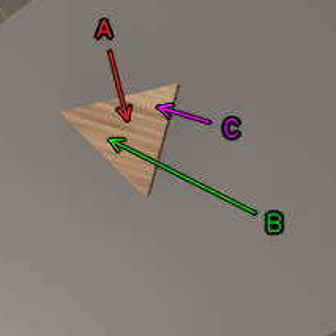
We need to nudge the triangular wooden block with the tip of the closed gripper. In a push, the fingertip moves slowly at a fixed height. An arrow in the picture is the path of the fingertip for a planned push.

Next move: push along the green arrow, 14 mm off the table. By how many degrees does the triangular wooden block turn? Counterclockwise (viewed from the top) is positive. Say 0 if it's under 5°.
-60
